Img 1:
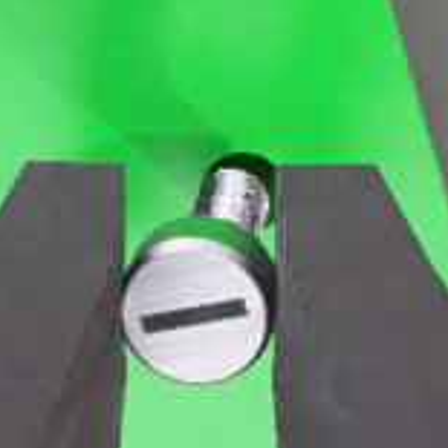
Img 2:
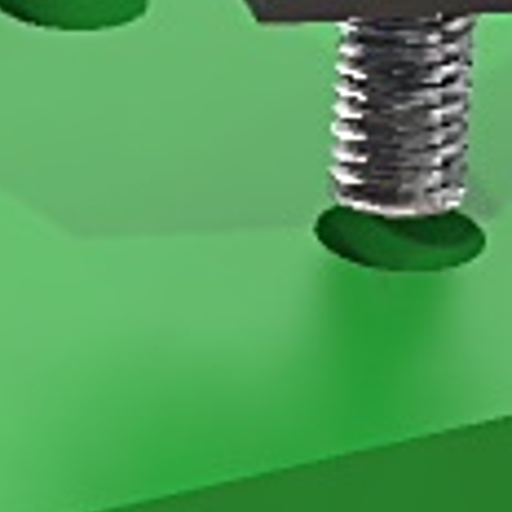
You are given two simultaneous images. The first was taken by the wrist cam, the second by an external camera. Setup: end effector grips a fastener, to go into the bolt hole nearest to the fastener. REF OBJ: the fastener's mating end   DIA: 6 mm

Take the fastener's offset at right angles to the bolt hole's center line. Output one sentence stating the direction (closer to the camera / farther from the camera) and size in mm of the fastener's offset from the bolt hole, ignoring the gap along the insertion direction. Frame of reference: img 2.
The fastener is 0.7 mm farther from the camera.
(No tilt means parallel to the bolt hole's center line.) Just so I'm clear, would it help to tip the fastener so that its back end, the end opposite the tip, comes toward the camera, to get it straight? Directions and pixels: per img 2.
Yes
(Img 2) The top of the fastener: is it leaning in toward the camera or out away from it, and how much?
Out away from the camera, 5 degrees
